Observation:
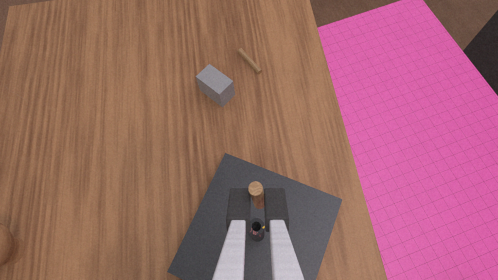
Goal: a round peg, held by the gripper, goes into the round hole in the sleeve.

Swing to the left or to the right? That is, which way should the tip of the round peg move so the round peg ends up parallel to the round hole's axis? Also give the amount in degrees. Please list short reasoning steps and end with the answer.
Tip at (259, 203)
30 mm back along its center line: (256, 192)
If it were straight, that would be at (258, 189)
The difference has a component of 2.2 px to the left
At about 2.13 px/mm, that's 2.2 / 2.13 = 1.0 mm
Its back end leans asin(1.0 / 30) = 2° that way, so its tip points to the right
Final answer: 2° left

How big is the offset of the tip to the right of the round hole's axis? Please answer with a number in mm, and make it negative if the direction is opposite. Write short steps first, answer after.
Tip at (259, 203), round hole at (256, 226)
Gap along the axis ≈ 80.8 mm
Pushed straight in, it lands at (260, 226)
Its miss has a component of 4.6 px to the right
Scale that way ≈ 1.29 px/mm
Offset = 4.6 / 1.29 = 3.6 mm
Final answer: 3.6

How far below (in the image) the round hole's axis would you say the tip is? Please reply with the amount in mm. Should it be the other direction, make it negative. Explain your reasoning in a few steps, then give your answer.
Tip at (259, 203), round hole at (256, 226)
Gap along the axis ≈ 80.8 mm
Pushed straight in, it lands at (260, 226)
Its miss has a component of 0.1 px toward the bottom of the picture
Scale that way ≈ 1.32 px/mm
Offset = 0.1 / 1.32 = 0.1 mm
Final answer: 0.1
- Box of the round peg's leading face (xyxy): [253, 197, 265, 209]
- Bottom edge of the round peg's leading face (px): (259, 209)
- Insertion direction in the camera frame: [0.04, 0.39, 0.92]
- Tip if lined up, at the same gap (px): (253, 203)
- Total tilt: 4°
